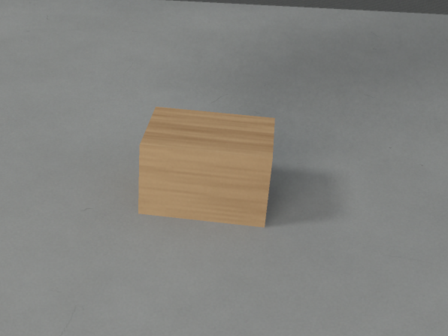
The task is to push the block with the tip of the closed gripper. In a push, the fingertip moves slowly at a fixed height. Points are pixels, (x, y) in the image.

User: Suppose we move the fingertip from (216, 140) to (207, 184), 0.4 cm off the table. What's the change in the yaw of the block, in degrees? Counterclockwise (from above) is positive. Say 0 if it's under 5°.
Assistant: 0
